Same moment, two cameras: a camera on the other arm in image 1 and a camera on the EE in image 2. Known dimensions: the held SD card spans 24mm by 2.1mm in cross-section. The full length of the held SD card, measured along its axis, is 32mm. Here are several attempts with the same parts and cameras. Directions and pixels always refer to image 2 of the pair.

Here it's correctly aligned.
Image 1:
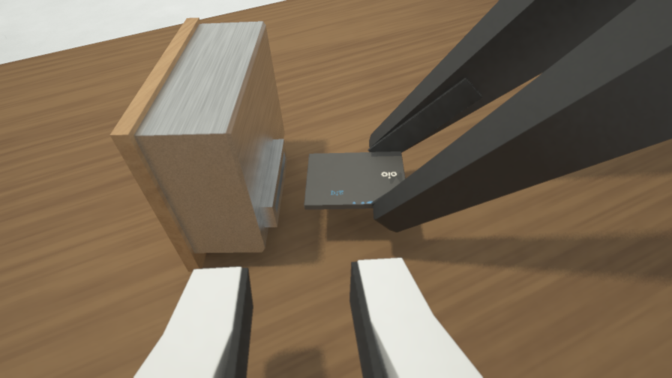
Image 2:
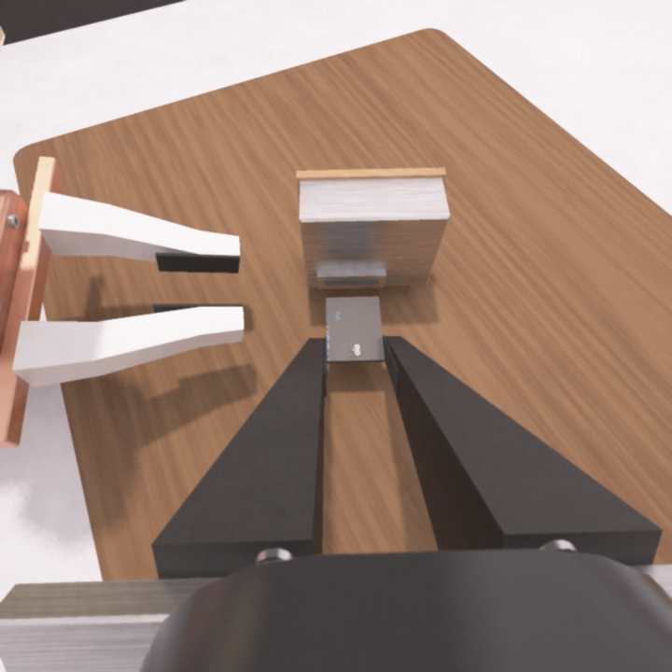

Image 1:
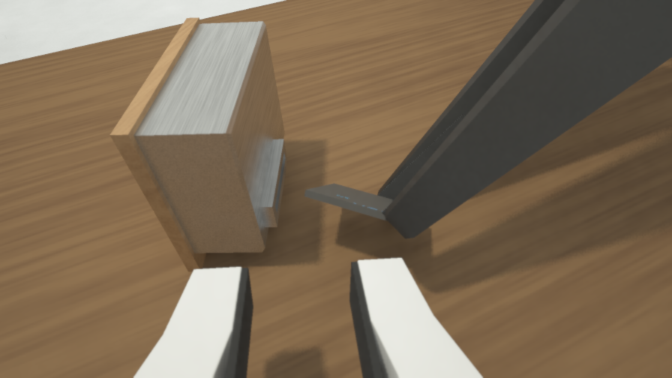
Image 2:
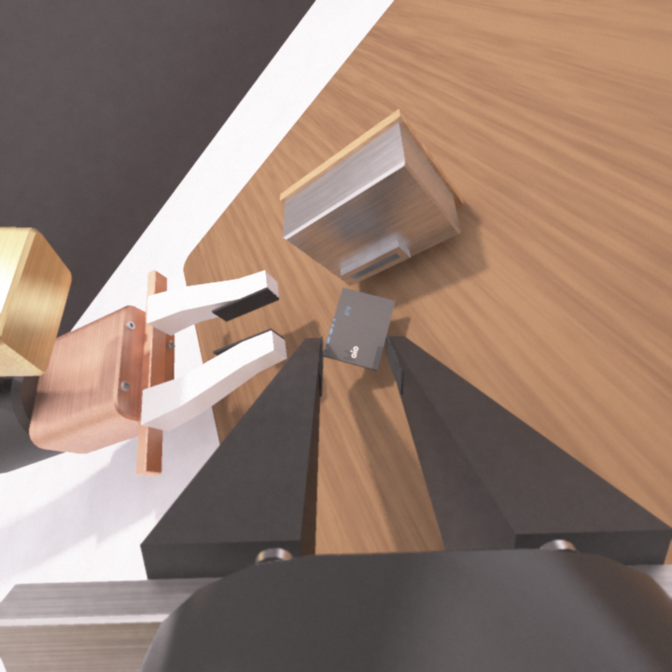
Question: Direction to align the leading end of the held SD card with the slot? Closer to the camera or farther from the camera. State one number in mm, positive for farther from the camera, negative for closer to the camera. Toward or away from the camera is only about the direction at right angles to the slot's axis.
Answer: -2

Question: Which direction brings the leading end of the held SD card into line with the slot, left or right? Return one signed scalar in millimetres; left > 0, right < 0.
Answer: -4

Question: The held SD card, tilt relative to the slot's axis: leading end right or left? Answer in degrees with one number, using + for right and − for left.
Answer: 18.8

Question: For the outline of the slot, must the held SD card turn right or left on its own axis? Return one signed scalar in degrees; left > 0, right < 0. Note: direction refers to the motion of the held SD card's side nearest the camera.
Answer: 38.7

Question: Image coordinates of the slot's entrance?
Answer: (374, 266)

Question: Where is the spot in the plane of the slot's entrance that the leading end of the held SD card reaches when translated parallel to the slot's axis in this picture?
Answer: (366, 270)
